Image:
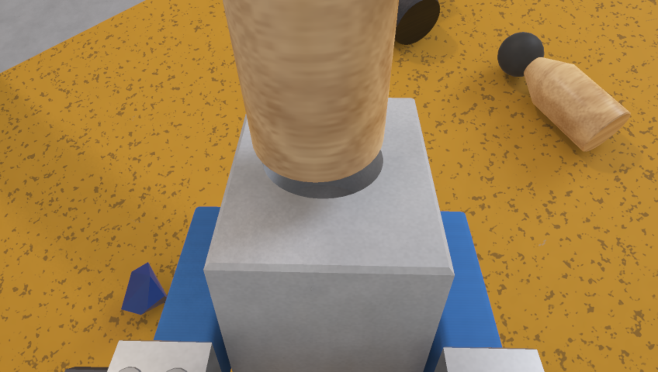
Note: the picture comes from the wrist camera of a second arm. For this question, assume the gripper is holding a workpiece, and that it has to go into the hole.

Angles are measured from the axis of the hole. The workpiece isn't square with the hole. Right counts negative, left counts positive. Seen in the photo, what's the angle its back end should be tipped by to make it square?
-2°
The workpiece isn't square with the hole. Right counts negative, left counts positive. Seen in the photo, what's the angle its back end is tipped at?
2°
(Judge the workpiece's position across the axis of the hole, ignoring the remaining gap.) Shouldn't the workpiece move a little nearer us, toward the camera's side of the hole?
No
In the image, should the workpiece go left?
No
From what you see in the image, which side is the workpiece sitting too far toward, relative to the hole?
The left
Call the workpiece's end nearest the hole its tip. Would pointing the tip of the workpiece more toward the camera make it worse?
No
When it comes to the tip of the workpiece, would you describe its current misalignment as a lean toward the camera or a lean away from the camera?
Away
